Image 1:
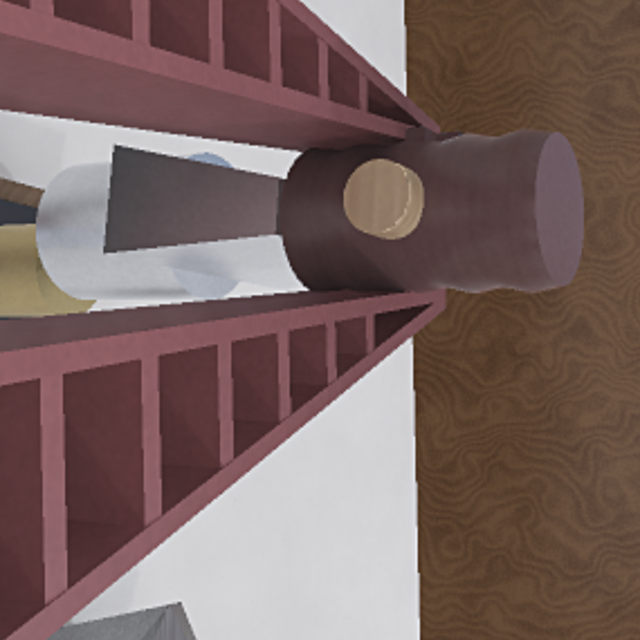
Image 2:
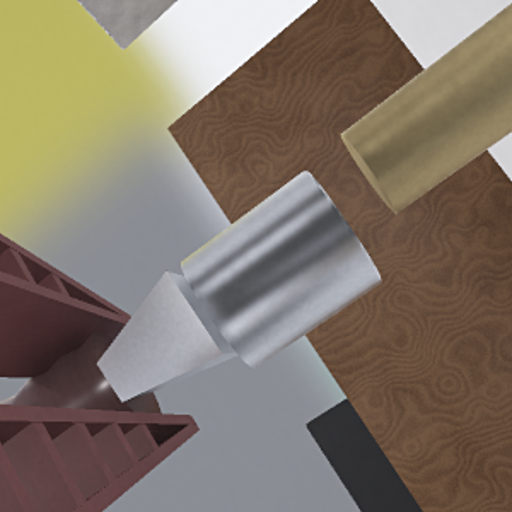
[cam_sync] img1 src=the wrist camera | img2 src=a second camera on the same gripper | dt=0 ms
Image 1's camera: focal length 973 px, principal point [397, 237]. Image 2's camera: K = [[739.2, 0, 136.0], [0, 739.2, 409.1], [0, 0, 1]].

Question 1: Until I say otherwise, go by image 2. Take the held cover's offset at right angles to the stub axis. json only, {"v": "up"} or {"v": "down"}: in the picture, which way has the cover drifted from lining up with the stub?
{"v": "down"}

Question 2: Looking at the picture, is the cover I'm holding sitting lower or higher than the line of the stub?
lower

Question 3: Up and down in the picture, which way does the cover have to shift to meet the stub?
Up

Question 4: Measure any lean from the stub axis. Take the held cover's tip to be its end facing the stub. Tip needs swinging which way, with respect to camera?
Toward the camera.

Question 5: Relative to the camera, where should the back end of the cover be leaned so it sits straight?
Away from the camera

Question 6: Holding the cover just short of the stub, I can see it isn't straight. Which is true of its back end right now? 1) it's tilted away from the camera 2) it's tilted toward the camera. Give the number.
2

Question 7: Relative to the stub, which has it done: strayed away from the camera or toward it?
toward
